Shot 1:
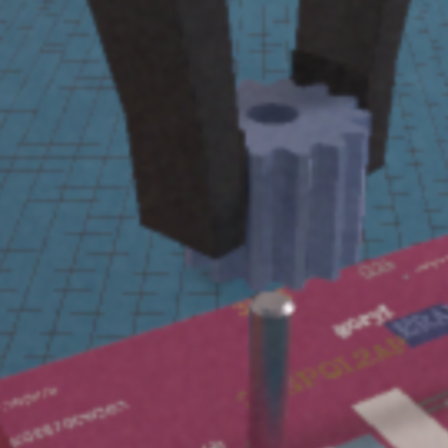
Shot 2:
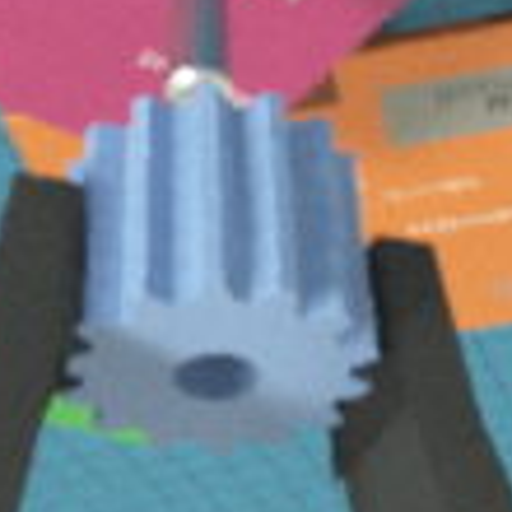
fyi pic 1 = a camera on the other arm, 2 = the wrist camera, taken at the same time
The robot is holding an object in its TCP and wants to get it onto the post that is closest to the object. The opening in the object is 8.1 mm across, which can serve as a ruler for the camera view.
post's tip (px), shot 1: (271, 300)
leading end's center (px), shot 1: (270, 242)
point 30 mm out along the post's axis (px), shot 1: (275, 137)
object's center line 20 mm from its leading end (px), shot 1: (272, 129)
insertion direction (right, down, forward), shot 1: [0.07, 0.82, 0.57]
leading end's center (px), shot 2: (211, 182)
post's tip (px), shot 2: (198, 97)
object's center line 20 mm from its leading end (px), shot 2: (215, 352)
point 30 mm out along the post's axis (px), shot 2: (202, 335)
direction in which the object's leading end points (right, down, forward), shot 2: [-0.03, -0.72, 0.70]
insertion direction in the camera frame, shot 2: [-0.03, -0.72, 0.70]
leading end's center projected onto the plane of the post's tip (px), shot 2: (209, 97)
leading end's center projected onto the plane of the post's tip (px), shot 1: (269, 304)
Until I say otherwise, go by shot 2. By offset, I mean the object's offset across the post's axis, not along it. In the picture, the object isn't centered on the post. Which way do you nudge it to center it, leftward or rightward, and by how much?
Leftward, 1.2 mm
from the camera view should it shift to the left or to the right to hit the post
to the left
